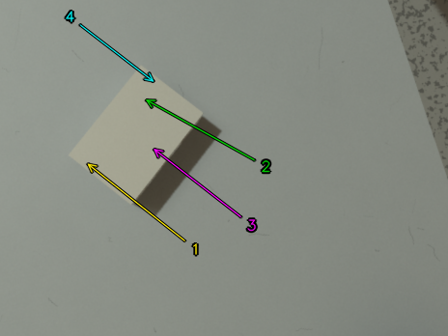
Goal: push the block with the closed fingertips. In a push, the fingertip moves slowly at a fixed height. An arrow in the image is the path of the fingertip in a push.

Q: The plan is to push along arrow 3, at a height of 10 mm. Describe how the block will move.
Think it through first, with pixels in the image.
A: The push goes from (240, 216) to (154, 149).
In the image, it goes mostly left.
The center of mass is at (137, 137).
The push's line passes through the center of mass.
Pushing left, through the center of mass, slides it with almost no turn.
Answer: It slides along with almost no turn.
